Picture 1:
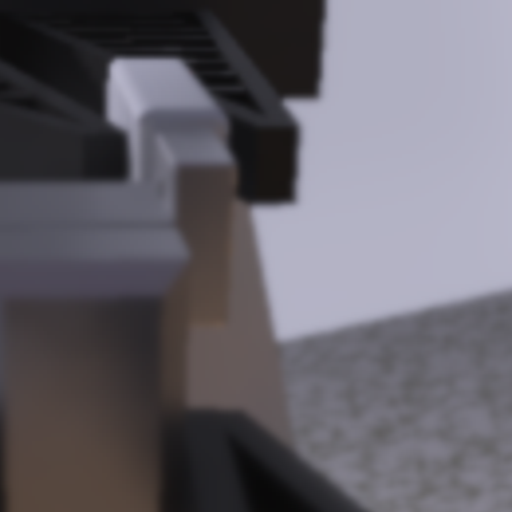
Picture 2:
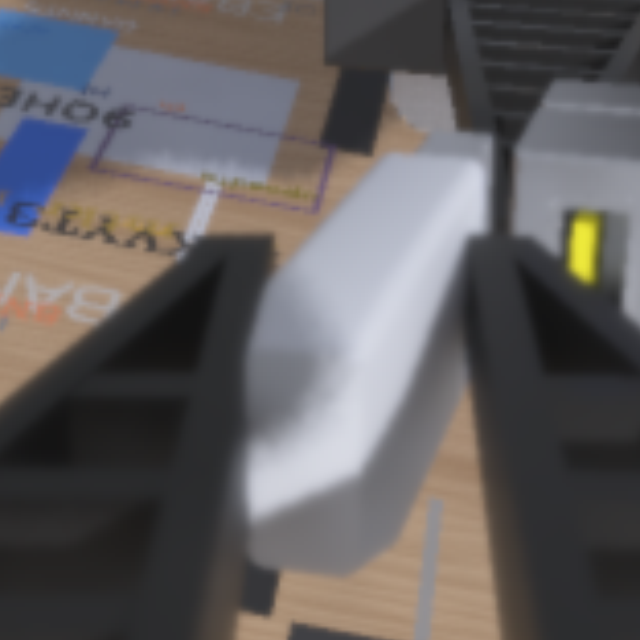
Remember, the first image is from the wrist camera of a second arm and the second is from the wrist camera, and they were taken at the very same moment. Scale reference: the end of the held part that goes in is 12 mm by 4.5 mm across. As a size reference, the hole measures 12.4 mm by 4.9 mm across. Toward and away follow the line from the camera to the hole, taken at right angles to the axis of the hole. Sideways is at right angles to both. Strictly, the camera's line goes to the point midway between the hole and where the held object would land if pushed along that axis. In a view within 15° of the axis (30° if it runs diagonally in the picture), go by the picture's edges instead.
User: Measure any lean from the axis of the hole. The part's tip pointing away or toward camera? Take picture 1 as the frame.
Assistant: away

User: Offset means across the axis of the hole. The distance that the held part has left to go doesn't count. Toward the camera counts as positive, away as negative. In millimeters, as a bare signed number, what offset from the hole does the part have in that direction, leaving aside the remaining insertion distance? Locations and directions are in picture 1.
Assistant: 2

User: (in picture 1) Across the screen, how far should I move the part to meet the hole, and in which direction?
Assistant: 11 mm to the left

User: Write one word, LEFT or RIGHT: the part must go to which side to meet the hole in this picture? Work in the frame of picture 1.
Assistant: LEFT
